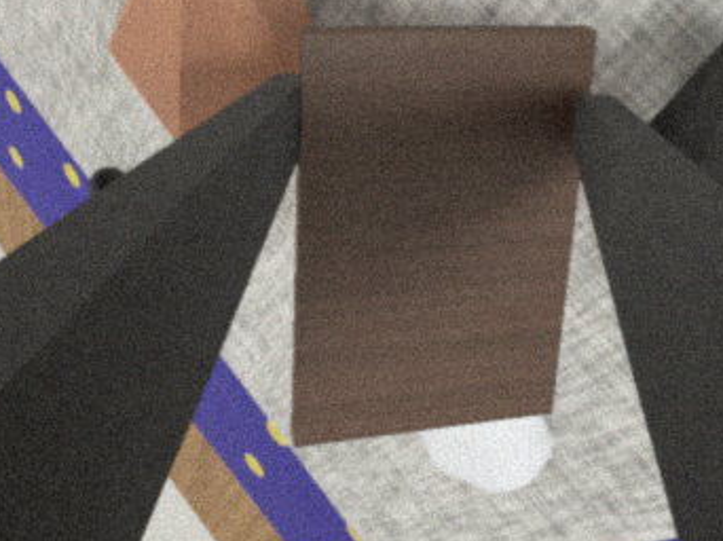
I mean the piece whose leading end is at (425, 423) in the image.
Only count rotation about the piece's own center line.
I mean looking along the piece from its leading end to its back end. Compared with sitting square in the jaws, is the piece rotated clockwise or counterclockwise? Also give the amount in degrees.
18° clockwise

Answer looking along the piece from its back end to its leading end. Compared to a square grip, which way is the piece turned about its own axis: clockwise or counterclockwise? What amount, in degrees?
18° counterclockwise

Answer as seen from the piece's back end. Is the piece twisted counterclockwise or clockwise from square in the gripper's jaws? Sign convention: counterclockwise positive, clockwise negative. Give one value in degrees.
18

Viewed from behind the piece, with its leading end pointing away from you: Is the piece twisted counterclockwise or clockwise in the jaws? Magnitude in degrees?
18° counterclockwise
